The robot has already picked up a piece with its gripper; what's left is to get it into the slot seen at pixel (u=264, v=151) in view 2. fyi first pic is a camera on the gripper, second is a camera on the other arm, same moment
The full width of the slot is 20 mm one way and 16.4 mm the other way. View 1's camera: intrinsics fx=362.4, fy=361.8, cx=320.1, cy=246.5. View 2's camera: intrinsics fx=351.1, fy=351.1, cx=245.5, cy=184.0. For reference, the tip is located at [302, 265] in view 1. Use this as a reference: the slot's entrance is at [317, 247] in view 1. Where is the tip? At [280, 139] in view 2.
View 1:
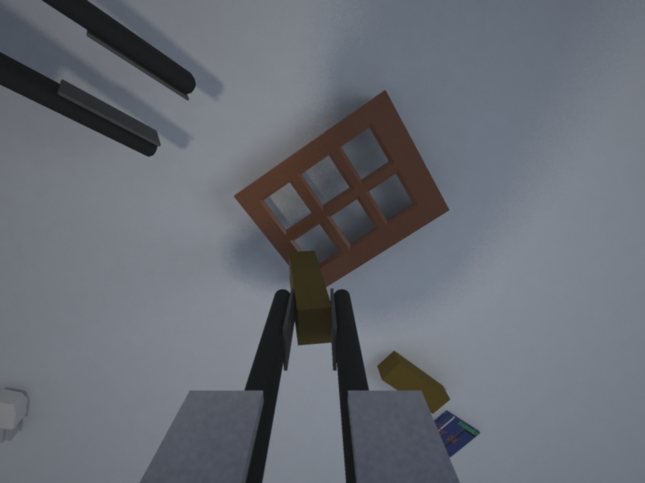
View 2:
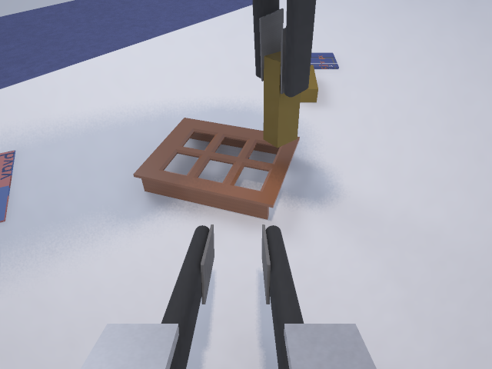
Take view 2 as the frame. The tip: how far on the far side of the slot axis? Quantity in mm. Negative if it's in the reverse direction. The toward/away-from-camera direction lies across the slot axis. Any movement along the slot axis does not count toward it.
-3
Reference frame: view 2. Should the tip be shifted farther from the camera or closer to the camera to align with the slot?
Farther
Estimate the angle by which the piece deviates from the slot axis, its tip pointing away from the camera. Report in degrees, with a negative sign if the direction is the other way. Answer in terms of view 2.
-3
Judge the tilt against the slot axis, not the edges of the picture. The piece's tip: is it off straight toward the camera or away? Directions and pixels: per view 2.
Toward, by 3°.
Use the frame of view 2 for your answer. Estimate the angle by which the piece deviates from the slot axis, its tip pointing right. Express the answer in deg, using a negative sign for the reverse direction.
1
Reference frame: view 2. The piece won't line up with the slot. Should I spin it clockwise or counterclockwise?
Spin it 34° counterclockwise.
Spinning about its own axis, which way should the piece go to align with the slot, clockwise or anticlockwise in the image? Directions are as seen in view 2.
It should go anticlockwise.
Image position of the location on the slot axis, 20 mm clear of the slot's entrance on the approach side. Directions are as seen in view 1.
[320, 262]
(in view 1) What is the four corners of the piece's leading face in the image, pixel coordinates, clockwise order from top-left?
[288, 251], [314, 250], [314, 279], [289, 280]
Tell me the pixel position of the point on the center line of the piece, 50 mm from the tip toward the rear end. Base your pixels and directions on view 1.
[313, 323]
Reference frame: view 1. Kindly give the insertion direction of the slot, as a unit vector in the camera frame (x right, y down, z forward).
[-0.09, -0.39, 0.92]
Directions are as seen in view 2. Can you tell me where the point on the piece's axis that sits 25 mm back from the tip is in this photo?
[281, 102]
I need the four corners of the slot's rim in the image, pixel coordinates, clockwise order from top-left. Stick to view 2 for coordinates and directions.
[257, 141], [280, 145], [272, 162], [248, 157]
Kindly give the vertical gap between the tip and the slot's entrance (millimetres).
12 mm
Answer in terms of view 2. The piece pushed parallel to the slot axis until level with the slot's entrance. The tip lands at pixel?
[279, 154]
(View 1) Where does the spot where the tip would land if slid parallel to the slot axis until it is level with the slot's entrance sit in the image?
[301, 256]
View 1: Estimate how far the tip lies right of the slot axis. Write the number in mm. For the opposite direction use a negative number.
-9
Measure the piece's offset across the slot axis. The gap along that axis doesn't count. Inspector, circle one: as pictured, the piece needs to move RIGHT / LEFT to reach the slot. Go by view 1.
Right
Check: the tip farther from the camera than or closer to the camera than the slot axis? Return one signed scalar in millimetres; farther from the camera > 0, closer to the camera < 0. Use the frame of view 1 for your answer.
4
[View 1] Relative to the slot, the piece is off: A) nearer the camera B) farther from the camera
B
